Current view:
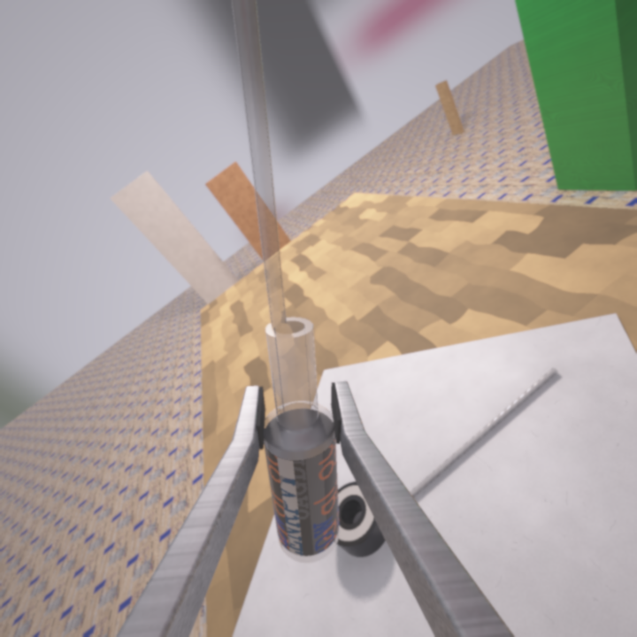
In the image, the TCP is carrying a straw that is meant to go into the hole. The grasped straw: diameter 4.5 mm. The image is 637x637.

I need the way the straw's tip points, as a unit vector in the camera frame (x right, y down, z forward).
[0.04, 0.87, 0.50]
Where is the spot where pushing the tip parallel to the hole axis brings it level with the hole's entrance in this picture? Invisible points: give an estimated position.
(279, 325)
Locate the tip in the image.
(279, 324)
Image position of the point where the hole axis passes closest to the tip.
(289, 326)
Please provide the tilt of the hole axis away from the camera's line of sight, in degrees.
64.7
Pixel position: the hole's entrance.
(289, 327)
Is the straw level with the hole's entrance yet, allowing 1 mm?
yes
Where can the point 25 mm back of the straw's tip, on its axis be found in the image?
(269, 238)
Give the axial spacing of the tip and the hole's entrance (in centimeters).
0.0
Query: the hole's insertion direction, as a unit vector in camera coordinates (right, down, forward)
[0.05, 0.91, 0.41]
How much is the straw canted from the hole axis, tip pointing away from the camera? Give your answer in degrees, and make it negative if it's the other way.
5.7
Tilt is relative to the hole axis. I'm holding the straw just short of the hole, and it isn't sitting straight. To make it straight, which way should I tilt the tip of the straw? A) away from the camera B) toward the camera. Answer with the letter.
B
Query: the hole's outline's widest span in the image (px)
31
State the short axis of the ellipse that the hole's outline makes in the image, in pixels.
13
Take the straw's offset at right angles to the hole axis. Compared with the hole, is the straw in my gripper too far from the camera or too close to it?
It's too far from the camera.
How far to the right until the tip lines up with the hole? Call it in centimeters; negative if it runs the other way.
0.3
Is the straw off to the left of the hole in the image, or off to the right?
It's off to the left.
